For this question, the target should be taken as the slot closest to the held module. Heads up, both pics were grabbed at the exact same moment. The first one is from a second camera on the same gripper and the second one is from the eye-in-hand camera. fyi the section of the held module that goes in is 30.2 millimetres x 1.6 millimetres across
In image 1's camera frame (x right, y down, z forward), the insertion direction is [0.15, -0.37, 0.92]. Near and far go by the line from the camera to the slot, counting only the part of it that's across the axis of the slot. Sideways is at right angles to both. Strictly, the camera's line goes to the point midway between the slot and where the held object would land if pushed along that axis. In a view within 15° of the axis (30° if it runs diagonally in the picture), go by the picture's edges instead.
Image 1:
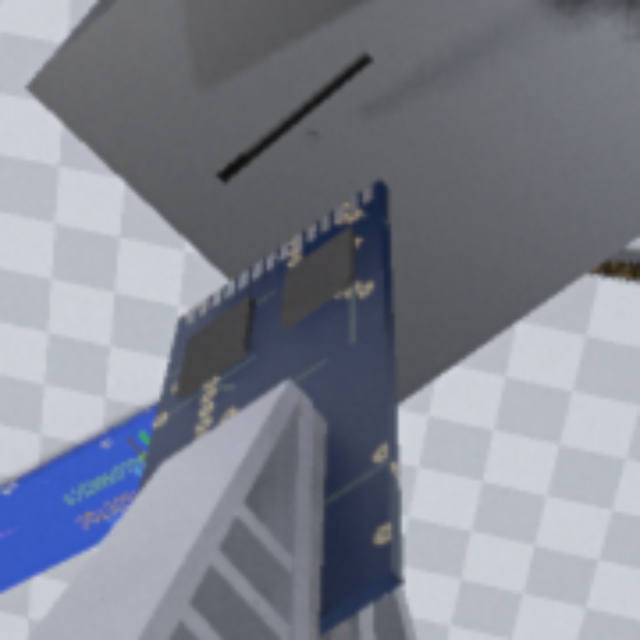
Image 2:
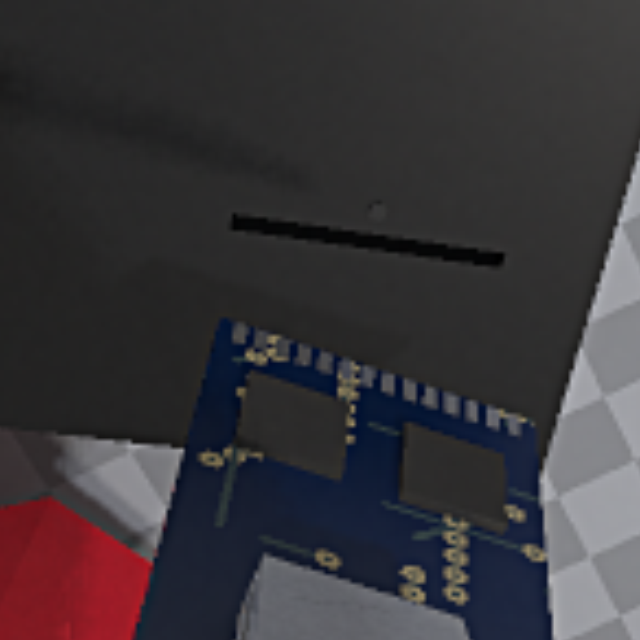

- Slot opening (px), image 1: (292, 119)
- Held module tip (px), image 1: (282, 252)
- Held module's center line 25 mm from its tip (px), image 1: (269, 368)
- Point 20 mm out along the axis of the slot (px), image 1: (261, 190)
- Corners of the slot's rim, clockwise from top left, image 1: (215, 175), (364, 50), (374, 60), (224, 184)
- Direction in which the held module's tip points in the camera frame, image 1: [0.00, -0.29, 0.96]
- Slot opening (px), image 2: (369, 241)
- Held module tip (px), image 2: (376, 376)
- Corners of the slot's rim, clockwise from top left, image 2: (232, 213), (505, 253), (501, 268), (229, 229)
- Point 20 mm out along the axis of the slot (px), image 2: (393, 336)
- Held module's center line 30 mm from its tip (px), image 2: (361, 560)
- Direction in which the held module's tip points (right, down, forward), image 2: [0.00, -0.29, 0.96]
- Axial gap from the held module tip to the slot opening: 34 mm
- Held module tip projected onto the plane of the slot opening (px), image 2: (338, 205)
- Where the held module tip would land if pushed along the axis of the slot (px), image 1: (332, 119)
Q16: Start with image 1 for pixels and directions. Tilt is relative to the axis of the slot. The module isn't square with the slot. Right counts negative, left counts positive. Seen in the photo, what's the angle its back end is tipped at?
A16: -7°
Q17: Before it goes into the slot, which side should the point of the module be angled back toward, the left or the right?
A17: It should be angled back toward the right.
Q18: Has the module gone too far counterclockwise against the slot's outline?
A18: No
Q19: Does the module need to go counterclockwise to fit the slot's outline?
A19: Yes
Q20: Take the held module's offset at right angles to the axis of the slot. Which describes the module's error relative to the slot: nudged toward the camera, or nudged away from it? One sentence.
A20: It's nudged toward the camera.
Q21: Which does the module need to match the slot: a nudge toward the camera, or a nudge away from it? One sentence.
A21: It needs a nudge away from the camera.
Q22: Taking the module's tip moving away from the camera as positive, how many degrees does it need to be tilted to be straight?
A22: -8°
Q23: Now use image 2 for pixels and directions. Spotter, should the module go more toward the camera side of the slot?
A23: No
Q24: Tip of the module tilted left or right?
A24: Right
